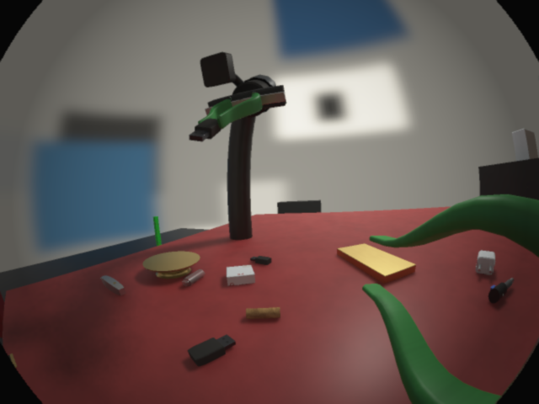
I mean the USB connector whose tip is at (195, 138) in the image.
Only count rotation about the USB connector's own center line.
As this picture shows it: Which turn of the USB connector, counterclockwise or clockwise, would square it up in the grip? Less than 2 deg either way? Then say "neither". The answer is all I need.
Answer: counterclockwise
